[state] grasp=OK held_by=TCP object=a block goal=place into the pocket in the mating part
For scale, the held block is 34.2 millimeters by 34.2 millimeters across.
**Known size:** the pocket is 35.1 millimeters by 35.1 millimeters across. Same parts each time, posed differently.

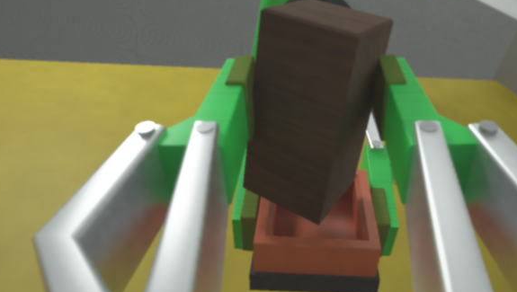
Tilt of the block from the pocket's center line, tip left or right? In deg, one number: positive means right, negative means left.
-5

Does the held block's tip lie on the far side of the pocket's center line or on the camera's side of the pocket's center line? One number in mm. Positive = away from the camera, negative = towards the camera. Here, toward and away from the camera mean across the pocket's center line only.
2.1

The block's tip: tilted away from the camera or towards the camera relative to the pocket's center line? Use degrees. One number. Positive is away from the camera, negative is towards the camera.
-3

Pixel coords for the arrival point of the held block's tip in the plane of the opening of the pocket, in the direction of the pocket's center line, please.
[300, 196]

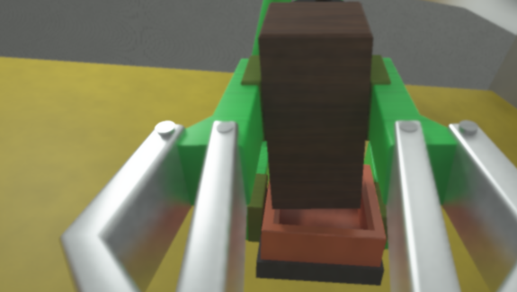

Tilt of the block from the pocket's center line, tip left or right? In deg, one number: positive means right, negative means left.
5

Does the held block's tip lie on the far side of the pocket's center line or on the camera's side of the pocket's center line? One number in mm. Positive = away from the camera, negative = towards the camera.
2.0

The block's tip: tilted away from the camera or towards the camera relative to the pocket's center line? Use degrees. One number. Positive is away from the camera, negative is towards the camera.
4

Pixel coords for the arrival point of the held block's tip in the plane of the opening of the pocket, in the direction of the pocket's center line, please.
[315, 189]

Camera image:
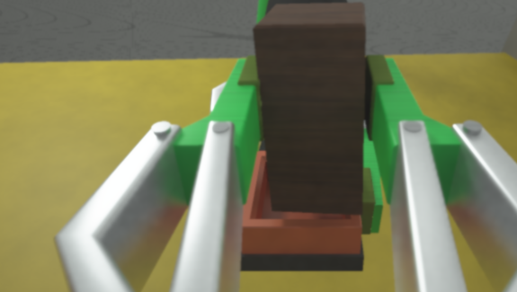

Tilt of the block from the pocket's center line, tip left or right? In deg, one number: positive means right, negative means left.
2

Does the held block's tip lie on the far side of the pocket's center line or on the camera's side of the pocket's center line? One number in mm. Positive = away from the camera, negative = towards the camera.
-4.5

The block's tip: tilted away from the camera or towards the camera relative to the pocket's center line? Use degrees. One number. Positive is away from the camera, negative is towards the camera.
-6

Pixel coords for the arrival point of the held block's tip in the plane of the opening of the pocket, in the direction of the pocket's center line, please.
[320, 191]

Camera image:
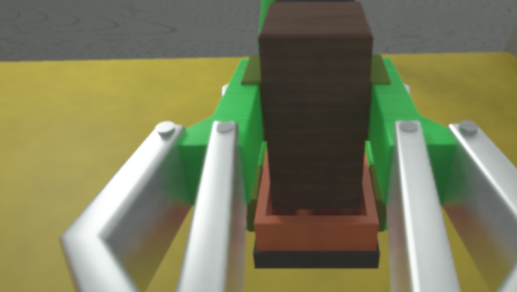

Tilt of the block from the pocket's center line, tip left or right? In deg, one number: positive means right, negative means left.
0

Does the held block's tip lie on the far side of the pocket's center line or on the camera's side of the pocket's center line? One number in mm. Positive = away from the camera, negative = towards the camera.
0.0

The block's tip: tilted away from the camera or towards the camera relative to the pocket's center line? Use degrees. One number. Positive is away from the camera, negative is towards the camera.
0

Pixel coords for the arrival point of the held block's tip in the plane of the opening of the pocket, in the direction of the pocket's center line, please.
[315, 181]

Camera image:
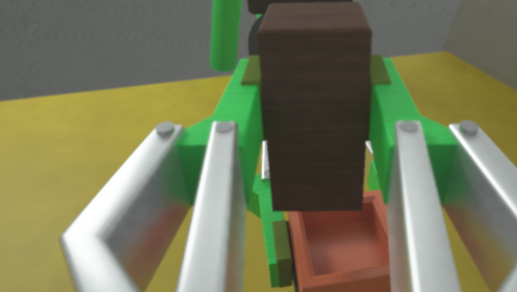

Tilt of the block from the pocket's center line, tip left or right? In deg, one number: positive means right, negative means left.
1

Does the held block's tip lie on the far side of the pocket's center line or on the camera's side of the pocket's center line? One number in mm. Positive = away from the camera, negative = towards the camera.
3.9

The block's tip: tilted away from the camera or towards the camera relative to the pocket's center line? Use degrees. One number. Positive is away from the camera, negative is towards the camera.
-3

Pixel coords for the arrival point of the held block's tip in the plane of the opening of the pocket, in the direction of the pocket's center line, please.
[317, 224]
